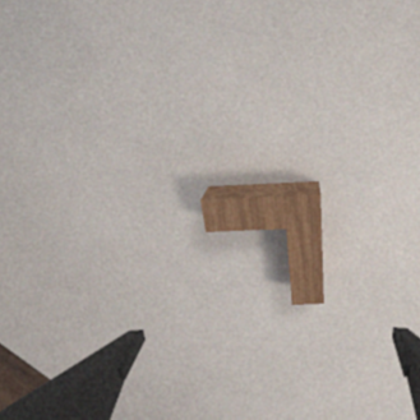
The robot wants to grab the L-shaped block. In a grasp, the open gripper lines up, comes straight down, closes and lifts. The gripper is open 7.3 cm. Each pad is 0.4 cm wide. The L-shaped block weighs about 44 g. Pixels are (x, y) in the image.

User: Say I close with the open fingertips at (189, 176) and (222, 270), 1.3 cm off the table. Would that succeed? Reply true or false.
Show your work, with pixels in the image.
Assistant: Way in: clear.
The fingers overlap it by 1.0 cm from their tips.
They only catch its edge, so the first finger pushes it aside.
Answer: false
